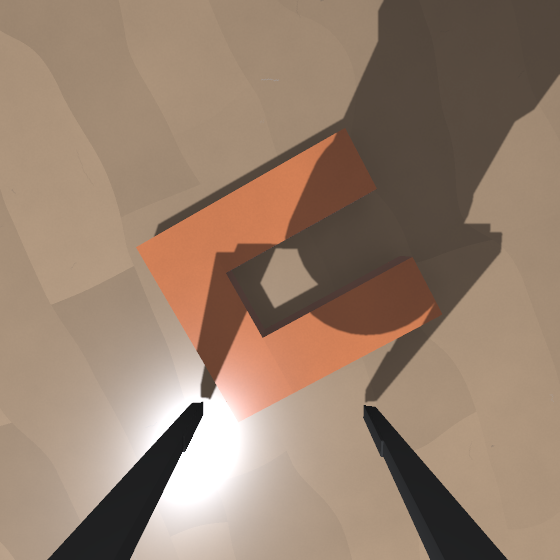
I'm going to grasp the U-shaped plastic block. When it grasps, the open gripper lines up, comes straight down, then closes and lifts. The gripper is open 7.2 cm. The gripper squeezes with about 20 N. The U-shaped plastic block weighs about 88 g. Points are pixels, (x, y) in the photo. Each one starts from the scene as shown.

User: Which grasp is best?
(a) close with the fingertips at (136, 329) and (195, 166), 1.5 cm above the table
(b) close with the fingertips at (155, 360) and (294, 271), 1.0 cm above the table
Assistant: (b)

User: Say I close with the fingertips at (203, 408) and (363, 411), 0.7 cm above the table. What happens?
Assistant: A finger catches its edge, and pushes it aside.

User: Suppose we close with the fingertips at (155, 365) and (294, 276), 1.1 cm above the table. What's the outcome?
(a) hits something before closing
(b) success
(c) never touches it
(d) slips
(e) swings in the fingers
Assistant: b

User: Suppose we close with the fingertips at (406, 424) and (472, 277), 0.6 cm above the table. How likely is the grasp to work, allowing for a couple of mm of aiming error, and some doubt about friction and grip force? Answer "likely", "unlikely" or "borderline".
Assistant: unlikely

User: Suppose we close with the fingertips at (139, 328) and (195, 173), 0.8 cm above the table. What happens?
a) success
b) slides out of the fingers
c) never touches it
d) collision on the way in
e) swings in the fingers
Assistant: b

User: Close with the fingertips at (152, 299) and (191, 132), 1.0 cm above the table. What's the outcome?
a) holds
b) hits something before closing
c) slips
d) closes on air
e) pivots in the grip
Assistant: c

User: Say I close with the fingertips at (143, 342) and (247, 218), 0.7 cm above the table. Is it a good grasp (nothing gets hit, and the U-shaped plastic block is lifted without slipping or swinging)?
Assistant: No.

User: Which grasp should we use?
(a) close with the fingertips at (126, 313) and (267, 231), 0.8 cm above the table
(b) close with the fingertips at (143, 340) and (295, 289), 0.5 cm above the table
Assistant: (b)
